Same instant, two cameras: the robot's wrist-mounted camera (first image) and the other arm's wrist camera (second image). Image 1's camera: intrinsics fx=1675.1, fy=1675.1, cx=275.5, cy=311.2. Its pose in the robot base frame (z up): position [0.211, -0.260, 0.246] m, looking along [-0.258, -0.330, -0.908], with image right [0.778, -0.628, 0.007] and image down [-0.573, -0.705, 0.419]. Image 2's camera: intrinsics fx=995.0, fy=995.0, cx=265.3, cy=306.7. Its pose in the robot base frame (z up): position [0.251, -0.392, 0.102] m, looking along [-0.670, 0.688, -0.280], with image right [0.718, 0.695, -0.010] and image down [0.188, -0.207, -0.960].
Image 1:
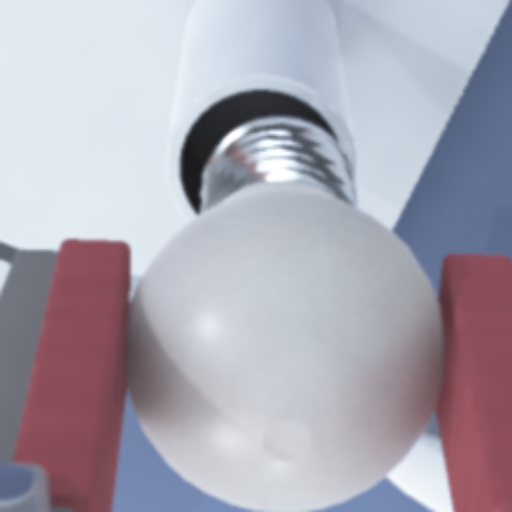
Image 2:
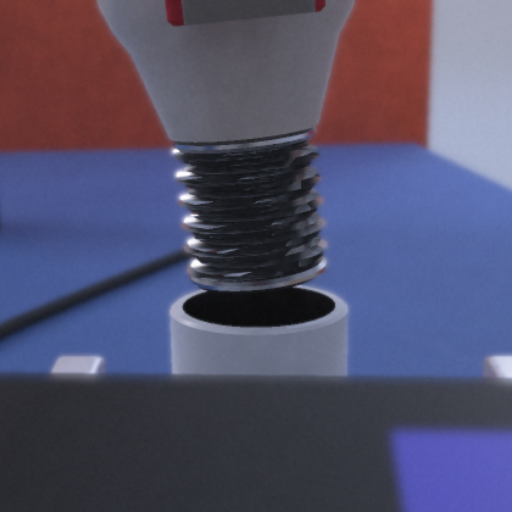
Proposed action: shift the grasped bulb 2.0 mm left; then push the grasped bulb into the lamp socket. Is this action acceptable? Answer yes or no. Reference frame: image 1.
No. Tilt the grasped bulb's tail end 5° toward the camera, pivoting on its leading end. Then make that move, and slide it straight in.
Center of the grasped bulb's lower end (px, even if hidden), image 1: [279, 183]
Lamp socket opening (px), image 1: [261, 168]
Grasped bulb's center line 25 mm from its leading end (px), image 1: [282, 294]
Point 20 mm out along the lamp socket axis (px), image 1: [260, 235]
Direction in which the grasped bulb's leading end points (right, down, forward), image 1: [-0.01, -0.50, 0.87]
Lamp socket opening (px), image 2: [258, 304]
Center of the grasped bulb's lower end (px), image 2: [258, 274]
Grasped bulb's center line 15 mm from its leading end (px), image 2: [245, 147]
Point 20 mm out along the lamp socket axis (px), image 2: [256, 138]
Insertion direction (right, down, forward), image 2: [0.01, 0.96, 0.28]
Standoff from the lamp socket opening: 4.3 mm
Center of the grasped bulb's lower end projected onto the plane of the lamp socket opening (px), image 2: [259, 309]
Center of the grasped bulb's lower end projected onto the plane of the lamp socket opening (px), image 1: [278, 170]

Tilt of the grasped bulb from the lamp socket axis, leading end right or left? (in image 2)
Right

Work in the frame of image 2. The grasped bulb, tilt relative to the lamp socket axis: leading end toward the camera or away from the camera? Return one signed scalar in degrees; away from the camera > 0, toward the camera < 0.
+1

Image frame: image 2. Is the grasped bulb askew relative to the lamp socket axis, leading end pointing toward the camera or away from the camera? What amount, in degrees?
Away, 1°
